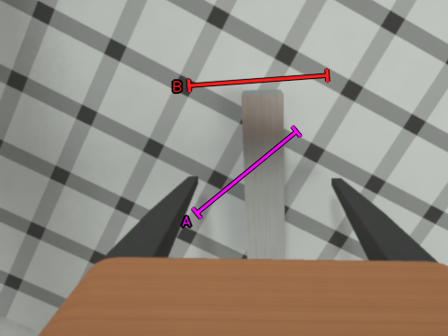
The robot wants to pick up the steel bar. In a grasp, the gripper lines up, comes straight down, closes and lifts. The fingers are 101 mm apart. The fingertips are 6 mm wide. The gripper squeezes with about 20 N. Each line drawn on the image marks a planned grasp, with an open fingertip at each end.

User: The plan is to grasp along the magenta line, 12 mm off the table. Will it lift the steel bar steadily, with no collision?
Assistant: No.
